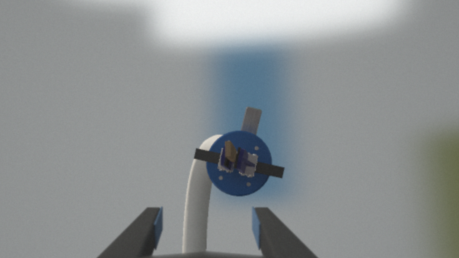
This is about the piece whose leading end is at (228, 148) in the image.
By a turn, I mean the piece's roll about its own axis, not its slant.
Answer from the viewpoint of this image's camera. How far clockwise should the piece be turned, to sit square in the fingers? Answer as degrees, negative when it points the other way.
14

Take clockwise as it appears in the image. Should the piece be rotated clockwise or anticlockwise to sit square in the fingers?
Clockwise

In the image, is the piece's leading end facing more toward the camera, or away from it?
Toward

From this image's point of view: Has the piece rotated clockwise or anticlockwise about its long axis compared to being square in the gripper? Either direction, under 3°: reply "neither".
Anticlockwise

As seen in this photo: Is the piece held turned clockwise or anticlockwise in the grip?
Anticlockwise
